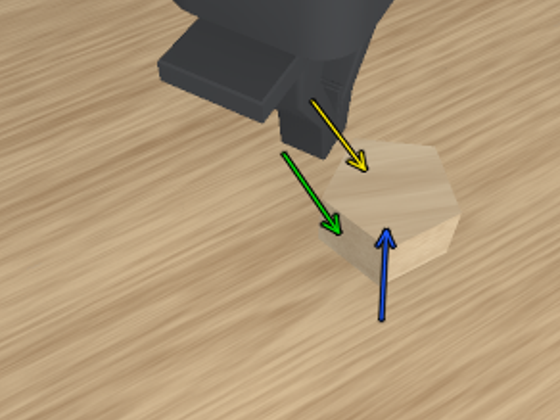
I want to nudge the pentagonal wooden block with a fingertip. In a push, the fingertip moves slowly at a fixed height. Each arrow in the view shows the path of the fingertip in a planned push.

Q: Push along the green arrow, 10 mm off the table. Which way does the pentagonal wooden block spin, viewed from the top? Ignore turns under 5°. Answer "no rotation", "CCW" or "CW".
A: CCW

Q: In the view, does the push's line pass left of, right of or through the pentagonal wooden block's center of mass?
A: Left of it

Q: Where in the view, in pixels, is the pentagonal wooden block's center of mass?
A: (387, 208)

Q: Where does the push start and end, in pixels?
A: From (283, 153) to (338, 232)
